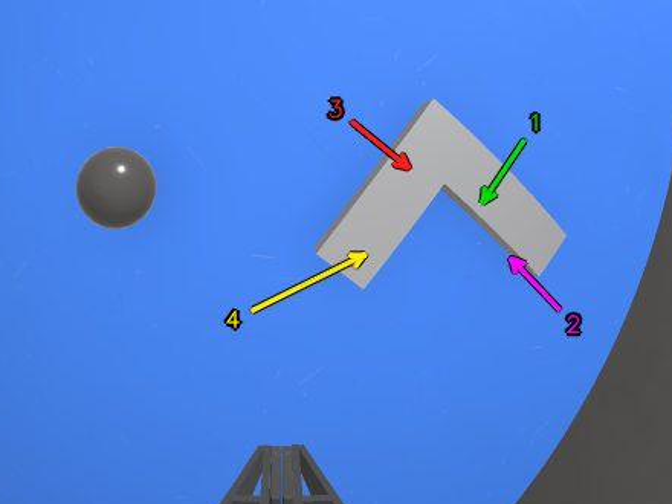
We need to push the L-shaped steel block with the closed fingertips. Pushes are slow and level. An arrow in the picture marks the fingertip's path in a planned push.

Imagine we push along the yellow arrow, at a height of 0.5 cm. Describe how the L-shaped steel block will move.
It slides along with almost no turn.
